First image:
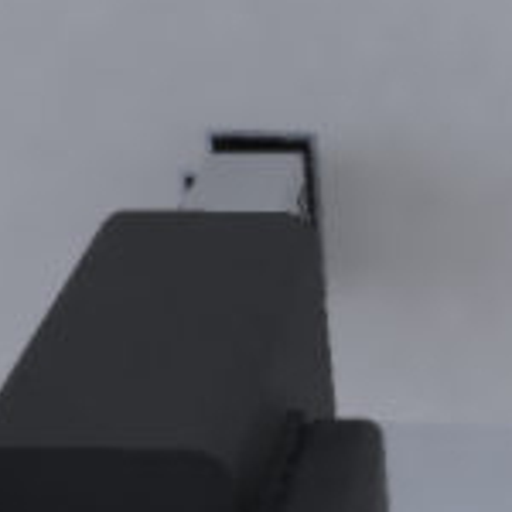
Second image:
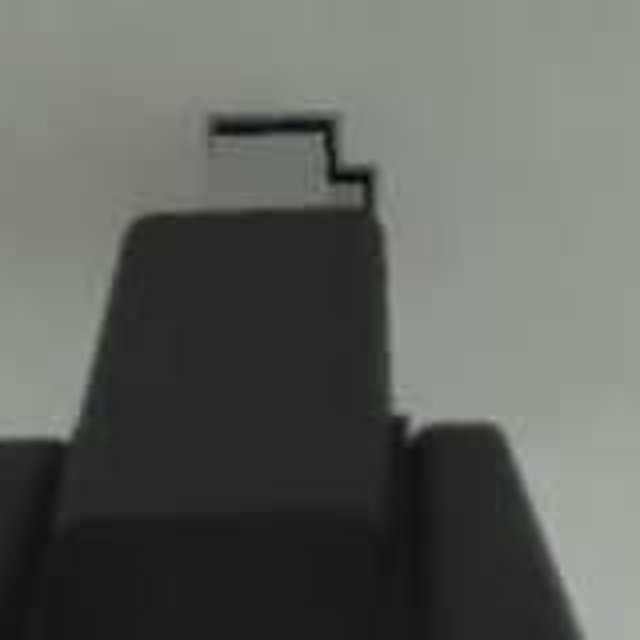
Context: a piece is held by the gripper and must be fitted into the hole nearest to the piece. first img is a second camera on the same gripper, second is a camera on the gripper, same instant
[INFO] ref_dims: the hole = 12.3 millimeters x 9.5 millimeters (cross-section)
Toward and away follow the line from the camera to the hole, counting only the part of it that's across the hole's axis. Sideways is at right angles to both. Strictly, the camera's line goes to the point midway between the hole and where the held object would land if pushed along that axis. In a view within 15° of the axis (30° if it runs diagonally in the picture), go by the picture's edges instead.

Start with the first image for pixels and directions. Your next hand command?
It's lined up and straight, so push it straight in.
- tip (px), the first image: (264, 226)
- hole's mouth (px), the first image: (267, 214)
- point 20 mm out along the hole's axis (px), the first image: (205, 347)
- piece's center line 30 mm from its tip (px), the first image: (172, 445)
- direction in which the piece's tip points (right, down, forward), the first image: [0.01, -0.55, 0.84]
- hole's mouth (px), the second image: (279, 215)
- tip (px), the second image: (276, 222)
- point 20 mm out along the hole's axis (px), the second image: (269, 376)
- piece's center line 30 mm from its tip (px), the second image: (248, 496)
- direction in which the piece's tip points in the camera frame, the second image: [-0.01, -0.62, 0.78]
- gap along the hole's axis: 1.6 mm
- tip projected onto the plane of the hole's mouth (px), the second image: (277, 212)
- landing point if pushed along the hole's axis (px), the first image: (269, 217)
